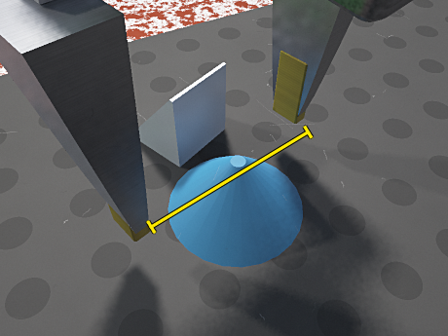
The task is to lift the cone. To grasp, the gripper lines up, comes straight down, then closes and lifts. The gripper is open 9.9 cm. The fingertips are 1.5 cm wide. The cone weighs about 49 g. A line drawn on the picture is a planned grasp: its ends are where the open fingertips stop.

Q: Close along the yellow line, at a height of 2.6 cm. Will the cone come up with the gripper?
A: No.
